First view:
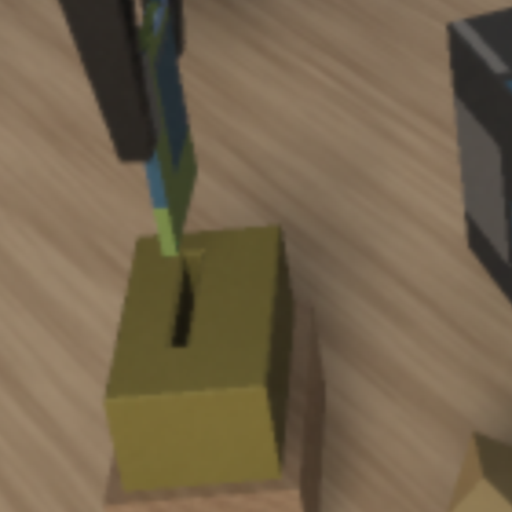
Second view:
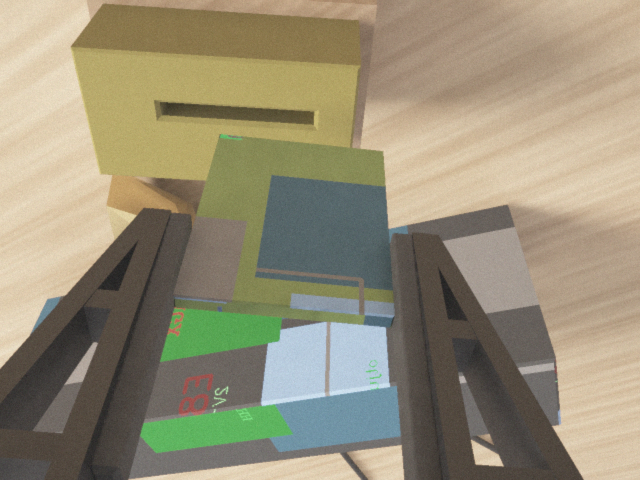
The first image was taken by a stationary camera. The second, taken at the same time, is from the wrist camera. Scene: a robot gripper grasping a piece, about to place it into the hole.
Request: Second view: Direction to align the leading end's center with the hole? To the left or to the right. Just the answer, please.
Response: Left

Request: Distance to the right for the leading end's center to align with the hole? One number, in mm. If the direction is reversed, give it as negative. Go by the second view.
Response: -10.5
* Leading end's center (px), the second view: (301, 147)
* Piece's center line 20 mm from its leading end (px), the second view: (291, 238)
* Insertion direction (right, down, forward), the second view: [0.03, -0.67, 0.74]
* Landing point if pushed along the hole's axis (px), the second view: (304, 118)
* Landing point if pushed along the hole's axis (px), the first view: (189, 258)
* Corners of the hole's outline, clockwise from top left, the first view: (185, 253), (200, 252), (186, 343), (169, 345)

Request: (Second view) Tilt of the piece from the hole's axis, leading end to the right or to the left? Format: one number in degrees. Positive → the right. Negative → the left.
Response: 0
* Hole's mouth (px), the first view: (185, 297)
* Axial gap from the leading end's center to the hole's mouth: 8.3 mm
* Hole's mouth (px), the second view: (236, 115)
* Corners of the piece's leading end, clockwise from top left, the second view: (220, 133), (383, 150), (380, 161), (220, 145)
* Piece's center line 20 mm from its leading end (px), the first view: (159, 100)

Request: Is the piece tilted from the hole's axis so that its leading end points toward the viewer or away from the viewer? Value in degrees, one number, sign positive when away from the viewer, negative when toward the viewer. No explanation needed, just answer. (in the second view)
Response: 0
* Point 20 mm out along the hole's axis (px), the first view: (163, 185)
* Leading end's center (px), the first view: (181, 213)
